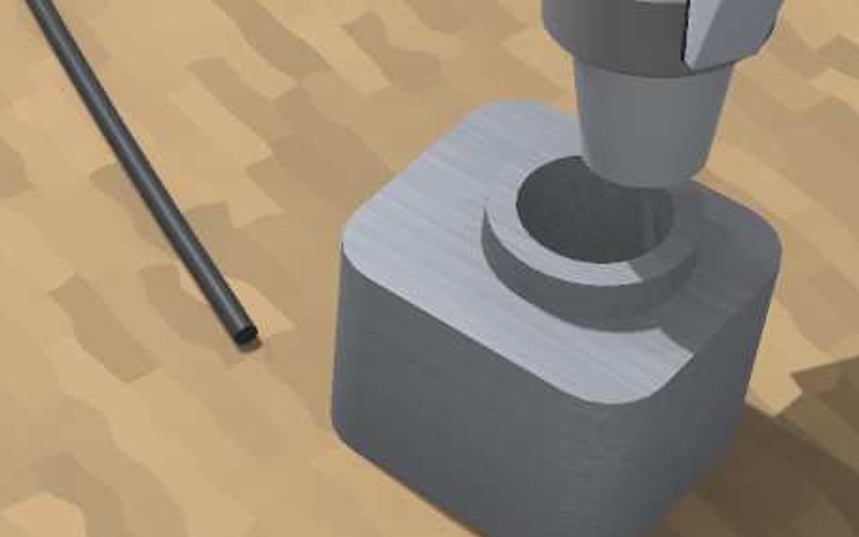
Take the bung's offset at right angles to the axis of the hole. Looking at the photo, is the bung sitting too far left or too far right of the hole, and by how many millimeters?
Too far right, 6.8 mm
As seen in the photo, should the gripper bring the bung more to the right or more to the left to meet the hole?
It should bring it more to the left.
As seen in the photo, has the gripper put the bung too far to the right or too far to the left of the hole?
It has put it too far to the right.
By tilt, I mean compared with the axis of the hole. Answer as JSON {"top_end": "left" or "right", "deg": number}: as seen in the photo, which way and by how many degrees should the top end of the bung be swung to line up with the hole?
{"top_end": "right", "deg": 4}
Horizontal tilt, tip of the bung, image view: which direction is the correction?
Left
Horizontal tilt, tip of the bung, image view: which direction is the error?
Right
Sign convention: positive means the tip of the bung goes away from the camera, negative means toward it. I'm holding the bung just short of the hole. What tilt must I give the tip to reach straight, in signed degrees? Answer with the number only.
7
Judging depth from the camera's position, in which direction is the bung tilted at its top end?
Away from the camera's position
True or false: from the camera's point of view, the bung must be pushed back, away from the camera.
False
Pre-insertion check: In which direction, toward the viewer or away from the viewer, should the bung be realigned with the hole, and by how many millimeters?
Toward the viewer, 4.3 mm
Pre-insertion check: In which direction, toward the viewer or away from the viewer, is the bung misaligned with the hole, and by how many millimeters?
Away from the viewer, 4.3 mm
